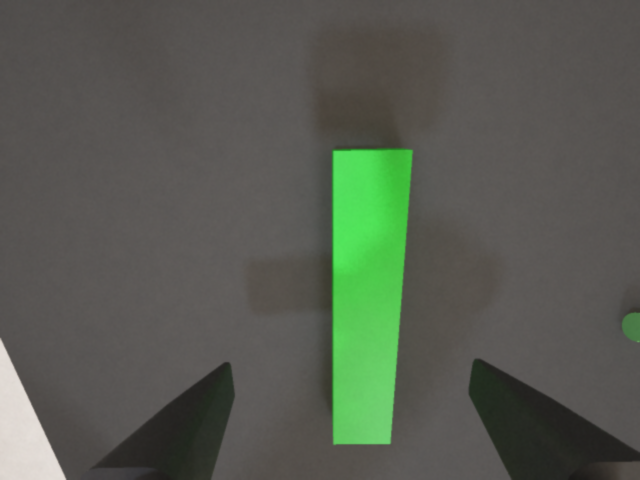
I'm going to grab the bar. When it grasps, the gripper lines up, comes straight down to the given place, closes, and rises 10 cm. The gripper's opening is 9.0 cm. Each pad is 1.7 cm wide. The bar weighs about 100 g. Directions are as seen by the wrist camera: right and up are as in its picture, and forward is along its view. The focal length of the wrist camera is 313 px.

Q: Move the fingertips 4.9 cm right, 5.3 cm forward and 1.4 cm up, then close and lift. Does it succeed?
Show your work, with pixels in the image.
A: Open fingertips: (349, 310) and (514, 307)
Their height above the table: 1.2 cm
Way in: a finger hits the bar at (347, 306).
Answer: No.
